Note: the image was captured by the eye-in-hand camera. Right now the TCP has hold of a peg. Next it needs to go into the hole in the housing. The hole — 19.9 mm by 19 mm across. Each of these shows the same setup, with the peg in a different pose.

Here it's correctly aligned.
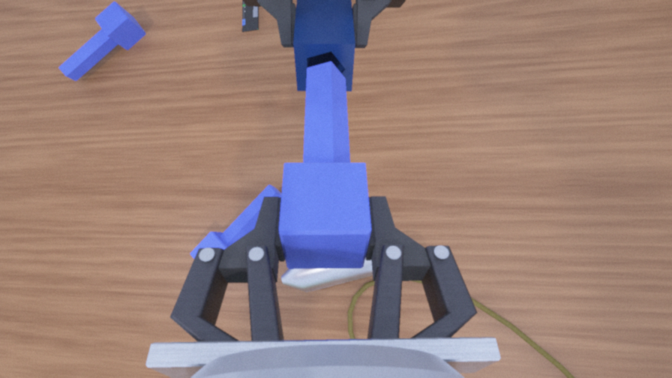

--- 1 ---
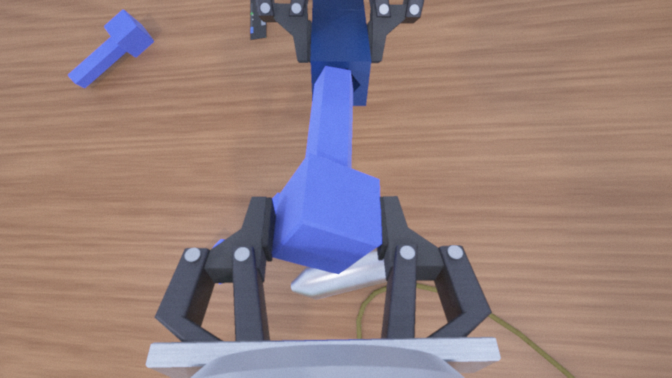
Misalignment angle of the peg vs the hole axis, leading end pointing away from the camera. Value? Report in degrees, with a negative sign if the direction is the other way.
2
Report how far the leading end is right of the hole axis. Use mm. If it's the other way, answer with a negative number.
-2.4
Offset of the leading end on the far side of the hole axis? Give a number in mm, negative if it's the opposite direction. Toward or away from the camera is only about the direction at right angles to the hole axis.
-4.1
